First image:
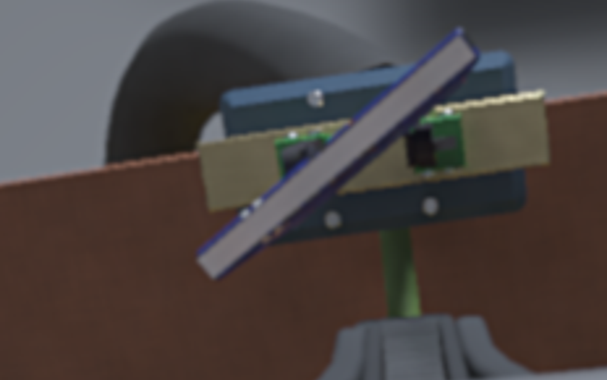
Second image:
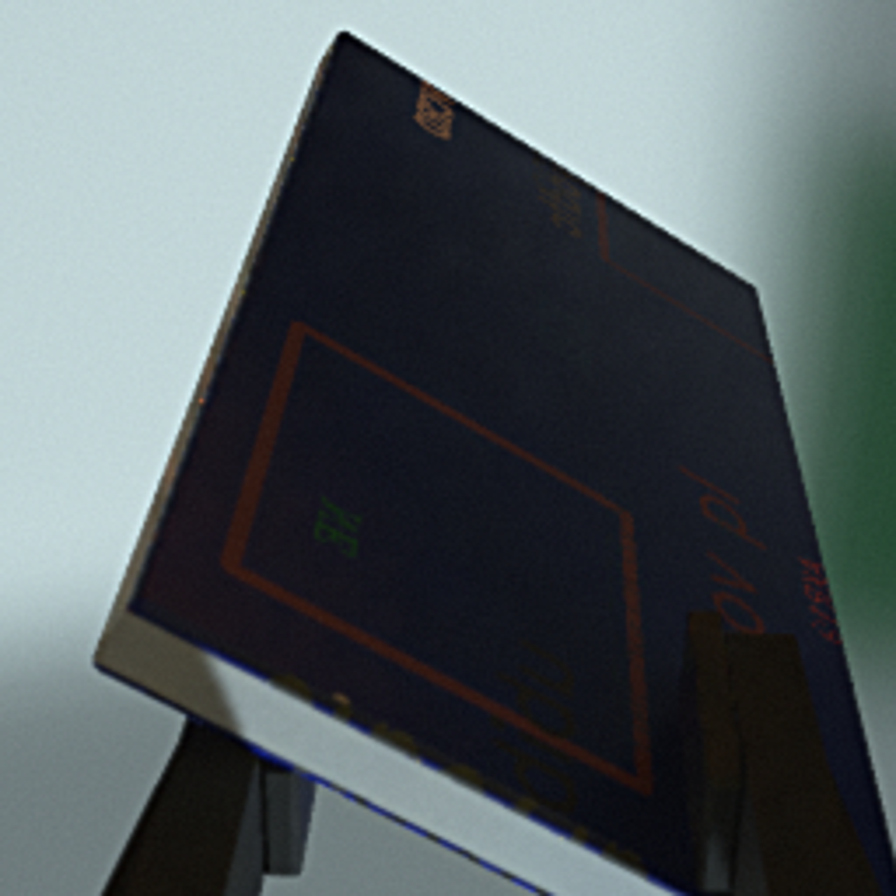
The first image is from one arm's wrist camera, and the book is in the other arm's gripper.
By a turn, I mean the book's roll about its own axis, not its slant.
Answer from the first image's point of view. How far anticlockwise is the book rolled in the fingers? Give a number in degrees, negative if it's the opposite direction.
31.1
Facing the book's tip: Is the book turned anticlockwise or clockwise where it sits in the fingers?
anticlockwise
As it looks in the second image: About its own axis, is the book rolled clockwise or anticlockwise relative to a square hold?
clockwise
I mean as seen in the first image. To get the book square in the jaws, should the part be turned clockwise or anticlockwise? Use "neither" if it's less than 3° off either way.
clockwise
